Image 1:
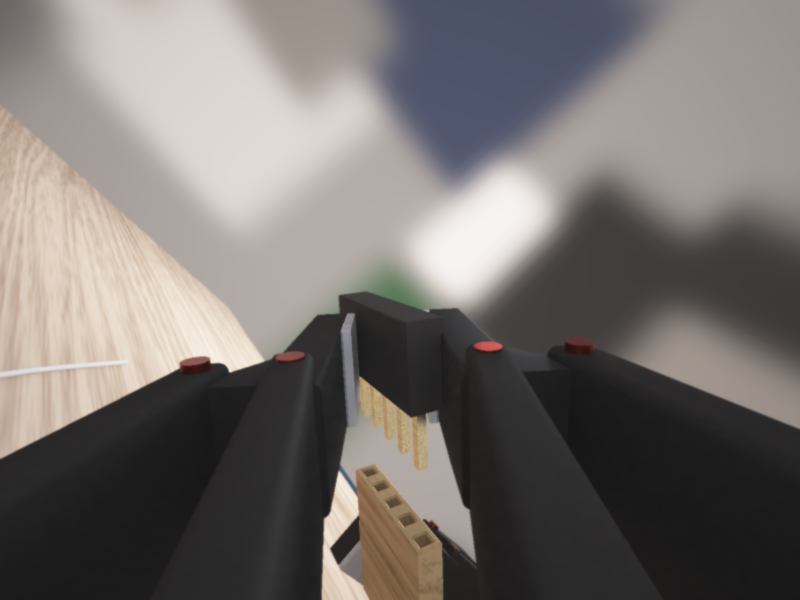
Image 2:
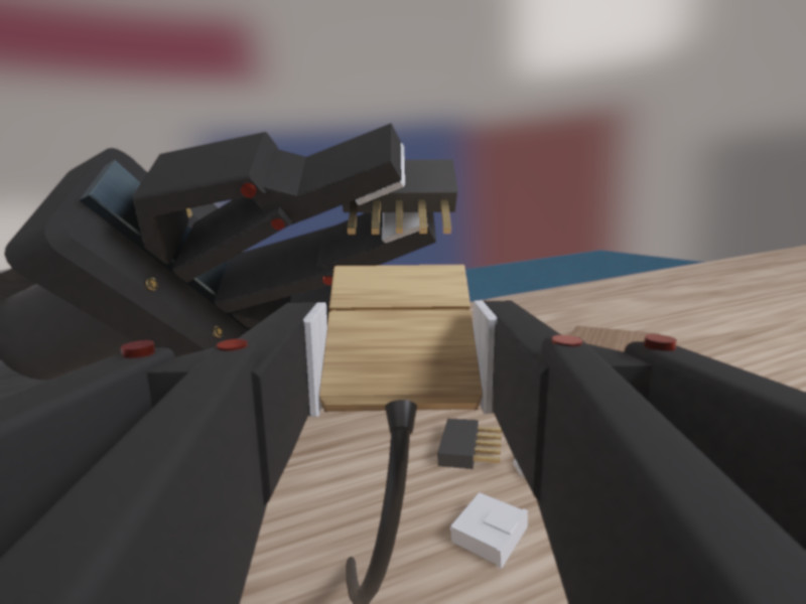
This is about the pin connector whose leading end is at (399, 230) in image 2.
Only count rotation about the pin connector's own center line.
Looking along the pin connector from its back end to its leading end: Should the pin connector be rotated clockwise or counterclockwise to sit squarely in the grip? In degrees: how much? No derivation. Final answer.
25° clockwise

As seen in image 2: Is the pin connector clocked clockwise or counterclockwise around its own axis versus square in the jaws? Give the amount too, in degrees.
25° clockwise
